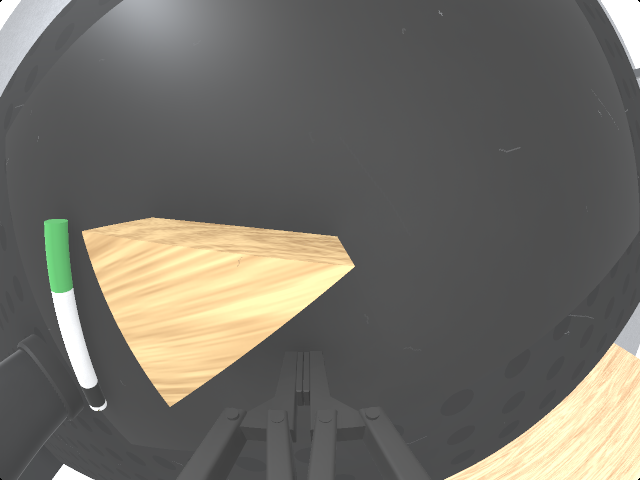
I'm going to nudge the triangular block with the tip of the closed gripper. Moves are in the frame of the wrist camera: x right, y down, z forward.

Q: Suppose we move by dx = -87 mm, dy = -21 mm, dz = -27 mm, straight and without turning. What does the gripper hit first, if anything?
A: The triangular block
